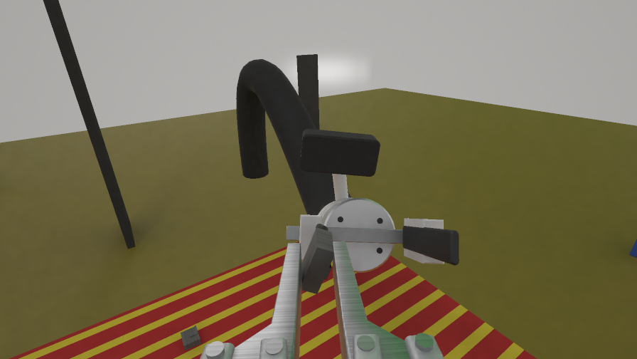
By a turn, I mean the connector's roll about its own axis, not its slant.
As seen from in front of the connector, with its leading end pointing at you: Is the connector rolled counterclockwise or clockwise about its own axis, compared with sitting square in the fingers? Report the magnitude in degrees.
Counterclockwise, 21°
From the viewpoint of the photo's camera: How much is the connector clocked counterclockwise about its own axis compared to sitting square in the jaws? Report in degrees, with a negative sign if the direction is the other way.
-21
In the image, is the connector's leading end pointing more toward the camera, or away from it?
Away
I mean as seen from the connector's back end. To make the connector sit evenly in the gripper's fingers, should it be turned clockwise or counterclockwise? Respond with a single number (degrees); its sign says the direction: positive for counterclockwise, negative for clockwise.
21
